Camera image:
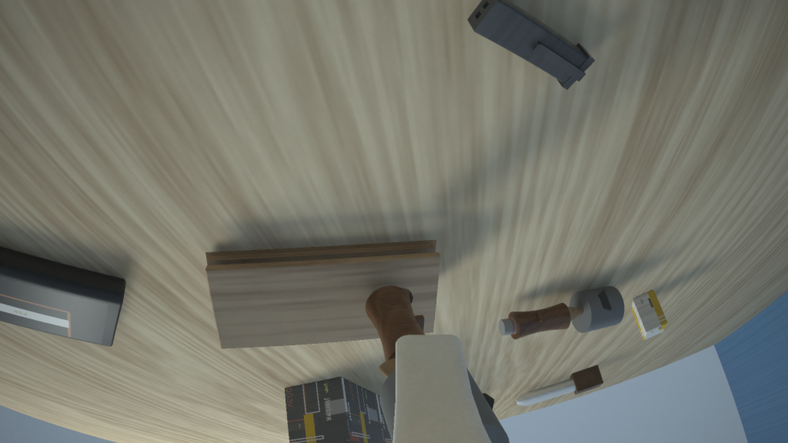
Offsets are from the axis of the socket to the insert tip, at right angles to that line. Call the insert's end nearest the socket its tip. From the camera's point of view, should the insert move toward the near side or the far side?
Toward the far side.
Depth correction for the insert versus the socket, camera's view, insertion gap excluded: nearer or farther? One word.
farther
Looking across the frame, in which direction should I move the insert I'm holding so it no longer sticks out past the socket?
To the right.
